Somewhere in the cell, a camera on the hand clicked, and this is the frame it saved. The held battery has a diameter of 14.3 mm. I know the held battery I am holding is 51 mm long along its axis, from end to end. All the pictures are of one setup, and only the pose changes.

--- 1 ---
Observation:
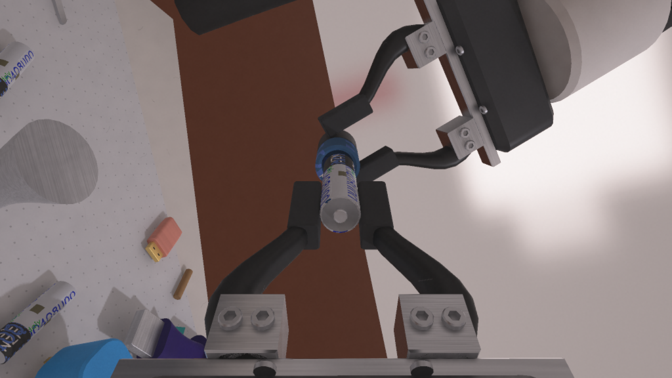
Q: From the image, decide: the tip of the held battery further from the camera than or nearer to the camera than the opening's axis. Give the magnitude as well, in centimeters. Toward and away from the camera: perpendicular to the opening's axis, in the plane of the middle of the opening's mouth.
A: nearer, 0.2 cm

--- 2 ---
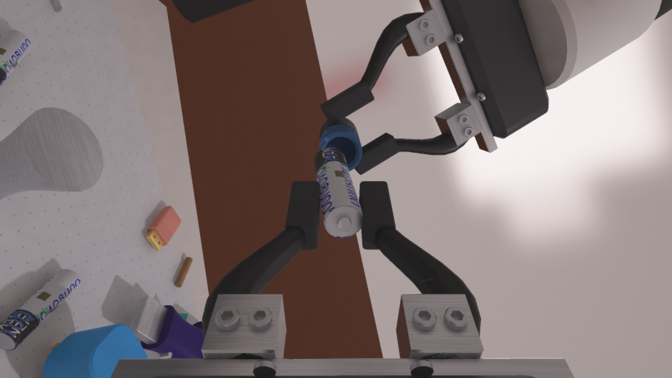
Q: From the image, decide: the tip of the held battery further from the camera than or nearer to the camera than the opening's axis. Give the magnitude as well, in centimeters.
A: nearer, 0.2 cm

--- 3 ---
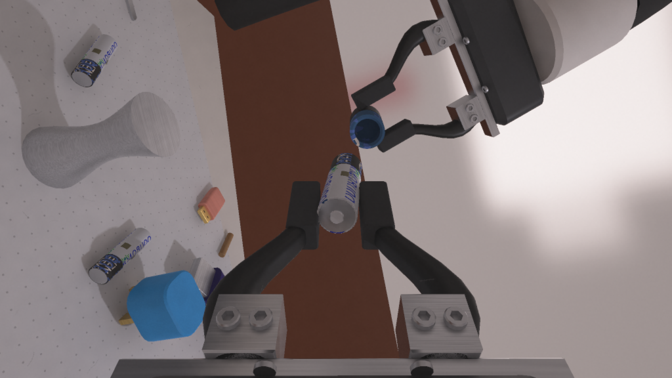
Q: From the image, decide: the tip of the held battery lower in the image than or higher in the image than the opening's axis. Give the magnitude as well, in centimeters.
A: 0.0 cm

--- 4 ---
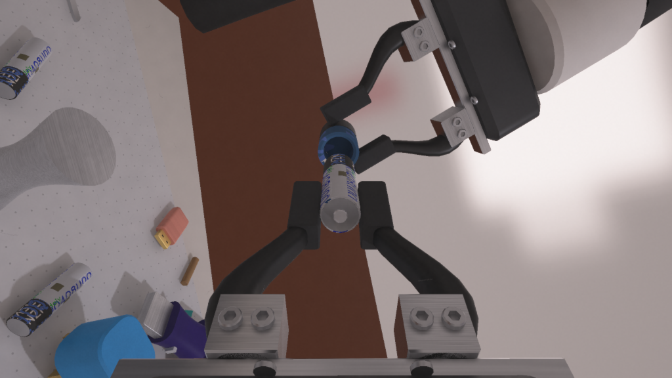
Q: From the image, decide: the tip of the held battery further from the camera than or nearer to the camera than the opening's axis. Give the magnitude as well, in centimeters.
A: 0.0 cm

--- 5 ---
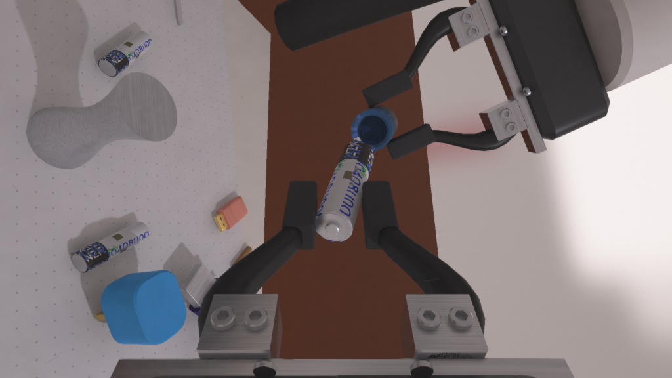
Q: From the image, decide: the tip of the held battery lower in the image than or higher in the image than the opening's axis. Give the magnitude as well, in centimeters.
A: lower, 0.6 cm

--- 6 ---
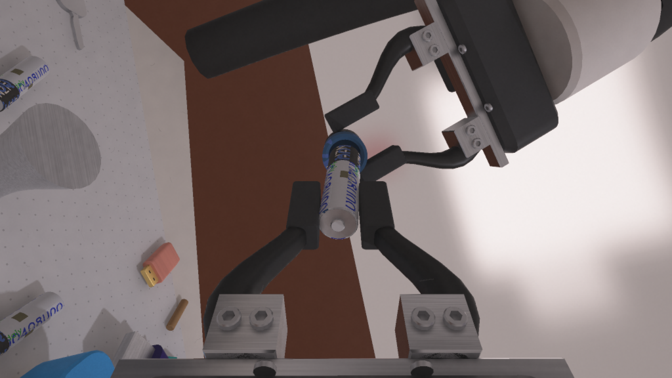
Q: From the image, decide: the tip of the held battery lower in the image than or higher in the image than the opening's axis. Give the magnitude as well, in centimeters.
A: 0.0 cm

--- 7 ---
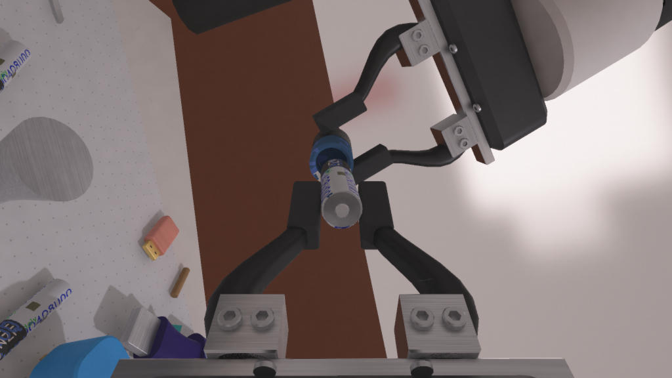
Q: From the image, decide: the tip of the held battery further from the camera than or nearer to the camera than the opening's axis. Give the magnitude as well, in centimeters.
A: further, 0.1 cm

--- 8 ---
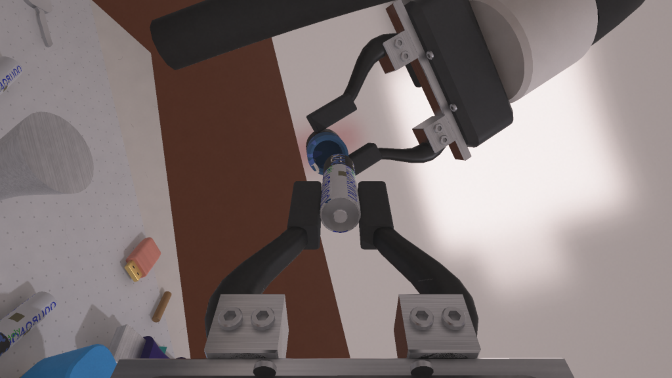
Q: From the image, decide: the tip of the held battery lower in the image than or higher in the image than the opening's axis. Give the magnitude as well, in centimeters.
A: lower, 0.1 cm
